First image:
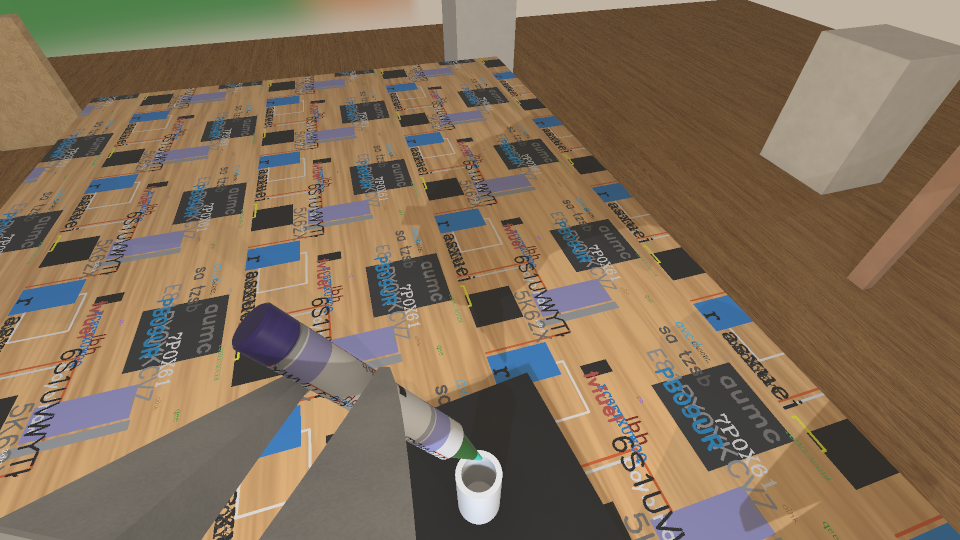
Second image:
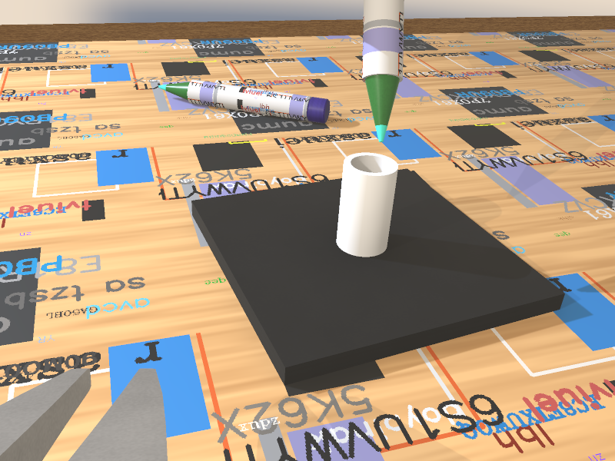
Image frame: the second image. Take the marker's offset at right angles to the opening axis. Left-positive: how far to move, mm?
3.1 mm
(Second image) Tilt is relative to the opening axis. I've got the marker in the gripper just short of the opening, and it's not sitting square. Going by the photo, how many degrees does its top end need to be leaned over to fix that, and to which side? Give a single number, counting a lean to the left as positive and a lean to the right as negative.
-6°
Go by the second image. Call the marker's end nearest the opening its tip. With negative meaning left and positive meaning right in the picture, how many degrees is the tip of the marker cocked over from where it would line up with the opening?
6°
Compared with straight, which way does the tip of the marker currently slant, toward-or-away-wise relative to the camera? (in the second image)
Toward the camera
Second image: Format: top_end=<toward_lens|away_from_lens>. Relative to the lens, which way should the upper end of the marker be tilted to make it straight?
top_end=toward_lens
